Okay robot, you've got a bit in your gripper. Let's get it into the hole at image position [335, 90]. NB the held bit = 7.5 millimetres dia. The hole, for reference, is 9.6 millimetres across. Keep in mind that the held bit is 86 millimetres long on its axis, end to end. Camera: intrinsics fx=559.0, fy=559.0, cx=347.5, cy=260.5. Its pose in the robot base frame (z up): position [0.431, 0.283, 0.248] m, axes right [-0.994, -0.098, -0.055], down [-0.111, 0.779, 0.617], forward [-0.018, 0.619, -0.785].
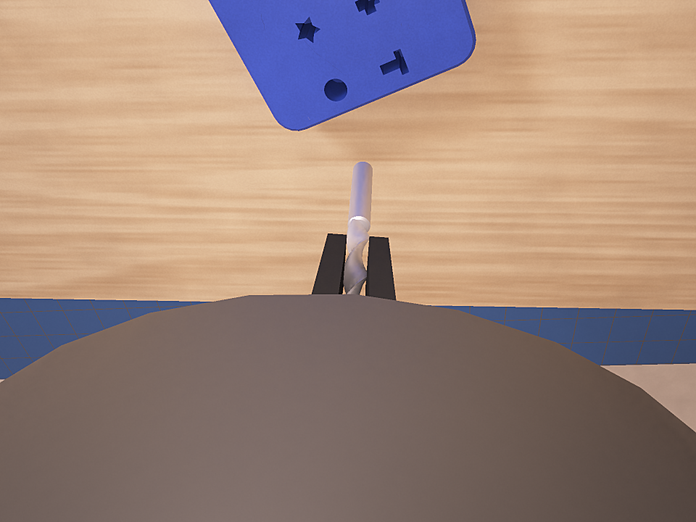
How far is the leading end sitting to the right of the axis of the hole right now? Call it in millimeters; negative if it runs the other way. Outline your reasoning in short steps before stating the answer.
Leading end at [362, 169], hole at [335, 90]
Gap along the axis ≈ 33.6 mm
Pushed straight in, it lands at [365, 131]
Its miss has a component of 34.7 px right
Scale that way ≈ 2.39 px/mm
Offset = 34.7 / 2.39 = 14.5 mm
Answer: 14.5

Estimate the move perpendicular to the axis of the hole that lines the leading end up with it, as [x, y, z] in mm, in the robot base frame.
[14.3, -16.4, 0.0]

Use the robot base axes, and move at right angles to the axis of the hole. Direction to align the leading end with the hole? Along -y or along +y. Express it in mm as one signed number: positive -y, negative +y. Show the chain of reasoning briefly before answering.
Move right ≈ -14.5 mm, along [-1.00, 0.02, 0.00]
Move to the far side ≈ -16.2 mm, along [0.02, 1.00, 0.00]
y: -14.5 × 0.02 + -16.2 × 1.0 = -16.5 mm
Answer: 16.5

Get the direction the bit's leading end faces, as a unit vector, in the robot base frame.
[0.00, 0.00, -1.00]

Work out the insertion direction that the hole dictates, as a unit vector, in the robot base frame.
[0.00, 0.00, -1.00]

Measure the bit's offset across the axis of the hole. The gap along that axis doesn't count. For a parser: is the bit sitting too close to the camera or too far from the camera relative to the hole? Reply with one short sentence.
It is too far from the camera.

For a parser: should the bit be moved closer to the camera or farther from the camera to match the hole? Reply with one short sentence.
It should be moved closer to the camera.

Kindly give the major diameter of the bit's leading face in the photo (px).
16 px

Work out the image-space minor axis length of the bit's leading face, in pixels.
14 px

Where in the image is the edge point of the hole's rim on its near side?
[336, 78]

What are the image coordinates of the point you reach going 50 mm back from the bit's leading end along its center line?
[357, 247]

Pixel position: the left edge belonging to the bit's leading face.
[355, 168]

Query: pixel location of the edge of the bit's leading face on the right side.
[370, 170]

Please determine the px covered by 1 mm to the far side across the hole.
2.4

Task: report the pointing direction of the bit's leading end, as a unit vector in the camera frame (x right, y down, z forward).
[0.06, -0.62, 0.79]

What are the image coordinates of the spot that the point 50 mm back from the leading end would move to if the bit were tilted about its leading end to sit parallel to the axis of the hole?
[357, 247]

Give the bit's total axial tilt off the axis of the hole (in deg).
0°
